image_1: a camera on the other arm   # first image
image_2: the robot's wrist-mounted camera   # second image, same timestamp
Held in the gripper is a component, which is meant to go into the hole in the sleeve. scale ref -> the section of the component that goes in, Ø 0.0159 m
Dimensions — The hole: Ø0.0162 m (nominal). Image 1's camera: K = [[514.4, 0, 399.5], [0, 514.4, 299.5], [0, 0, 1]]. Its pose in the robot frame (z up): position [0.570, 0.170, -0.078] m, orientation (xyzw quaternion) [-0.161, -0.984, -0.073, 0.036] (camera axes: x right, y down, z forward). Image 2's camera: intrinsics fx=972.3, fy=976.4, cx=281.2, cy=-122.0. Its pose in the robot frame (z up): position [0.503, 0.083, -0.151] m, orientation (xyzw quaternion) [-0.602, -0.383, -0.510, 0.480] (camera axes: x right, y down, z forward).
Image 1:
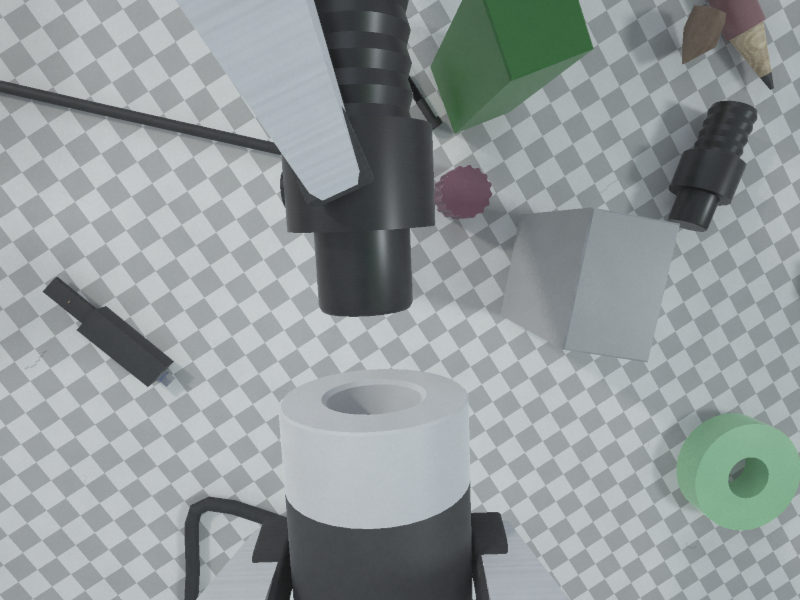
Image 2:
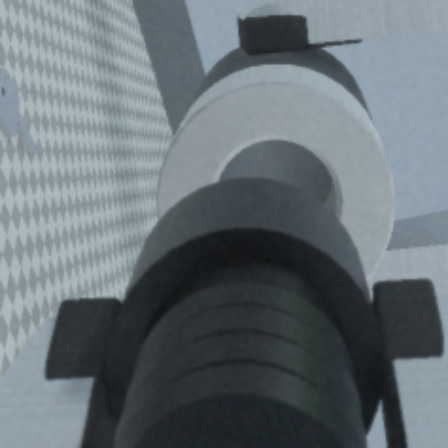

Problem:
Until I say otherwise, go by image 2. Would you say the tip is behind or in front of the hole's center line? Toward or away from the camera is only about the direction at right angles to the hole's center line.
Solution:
Behind
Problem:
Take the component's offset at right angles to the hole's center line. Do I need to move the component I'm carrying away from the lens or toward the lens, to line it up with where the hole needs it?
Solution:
I need to move it toward the lens.
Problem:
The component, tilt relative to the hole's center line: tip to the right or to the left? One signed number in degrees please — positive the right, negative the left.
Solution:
-1.3
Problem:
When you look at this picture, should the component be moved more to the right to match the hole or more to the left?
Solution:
right
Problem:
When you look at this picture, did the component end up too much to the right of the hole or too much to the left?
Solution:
left
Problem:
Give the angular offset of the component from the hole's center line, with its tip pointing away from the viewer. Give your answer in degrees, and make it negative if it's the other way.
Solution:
0.0
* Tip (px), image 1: [366, 307]
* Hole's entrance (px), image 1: [374, 395]
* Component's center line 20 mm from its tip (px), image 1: [359, 186]
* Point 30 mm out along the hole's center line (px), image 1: [365, 215]
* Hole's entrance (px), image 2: [275, 202]
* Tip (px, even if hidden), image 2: [251, 249]
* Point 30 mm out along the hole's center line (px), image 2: [271, 294]
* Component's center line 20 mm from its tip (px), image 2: [247, 323]
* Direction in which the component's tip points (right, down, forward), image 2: [-0.01, 0.03, 1.00]
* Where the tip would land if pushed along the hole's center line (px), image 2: [255, 210]
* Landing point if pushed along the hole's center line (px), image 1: [370, 390]
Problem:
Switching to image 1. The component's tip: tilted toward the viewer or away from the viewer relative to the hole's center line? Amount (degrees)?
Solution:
Away, 1.2°
